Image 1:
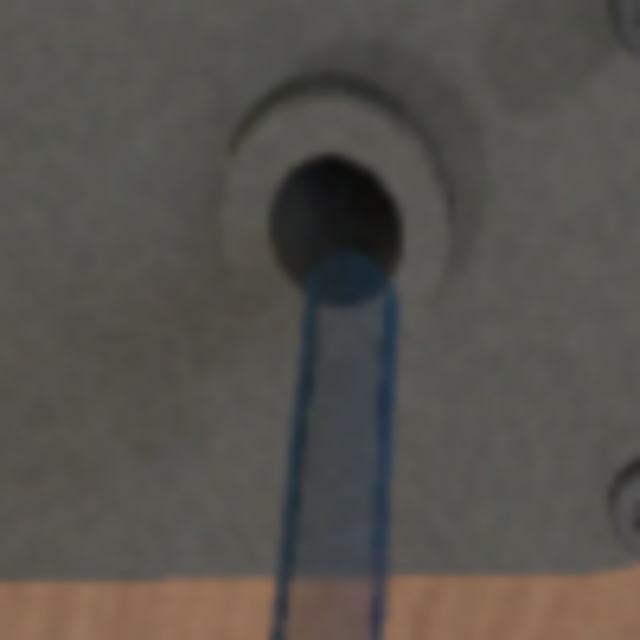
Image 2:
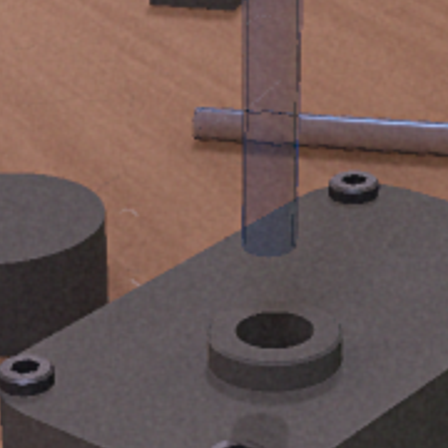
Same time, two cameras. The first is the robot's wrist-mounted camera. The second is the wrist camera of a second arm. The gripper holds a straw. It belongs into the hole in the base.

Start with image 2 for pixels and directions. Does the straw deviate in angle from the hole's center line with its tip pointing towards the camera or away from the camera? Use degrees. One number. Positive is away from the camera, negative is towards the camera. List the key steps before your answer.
If it were straight, the straw would be seen about 65° from end-on
It's seen about 64° from end-on
Its tail end leans 65 - 64 = 1° towards the camera, so its tip points away from the camera
Answer: 1

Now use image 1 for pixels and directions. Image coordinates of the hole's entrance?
[336, 233]

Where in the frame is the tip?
[352, 306]

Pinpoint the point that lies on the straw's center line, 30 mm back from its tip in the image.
[334, 544]

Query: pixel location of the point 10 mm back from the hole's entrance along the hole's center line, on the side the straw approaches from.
[330, 299]

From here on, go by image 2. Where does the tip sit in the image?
[269, 244]

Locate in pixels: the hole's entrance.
[274, 330]

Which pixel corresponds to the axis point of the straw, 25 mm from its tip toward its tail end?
[272, 23]

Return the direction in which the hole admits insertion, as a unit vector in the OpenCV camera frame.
[0.07, 0.79, 0.61]

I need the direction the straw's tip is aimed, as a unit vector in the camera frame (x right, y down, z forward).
[0.07, 0.78, 0.62]

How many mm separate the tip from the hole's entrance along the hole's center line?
11.4 mm

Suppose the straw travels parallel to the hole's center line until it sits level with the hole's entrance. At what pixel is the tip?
[267, 335]

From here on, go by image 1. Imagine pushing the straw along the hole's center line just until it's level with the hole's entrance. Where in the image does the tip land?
[358, 230]

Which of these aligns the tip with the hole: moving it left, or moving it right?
left

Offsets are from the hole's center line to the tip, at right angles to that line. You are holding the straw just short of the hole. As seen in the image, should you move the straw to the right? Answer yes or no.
No
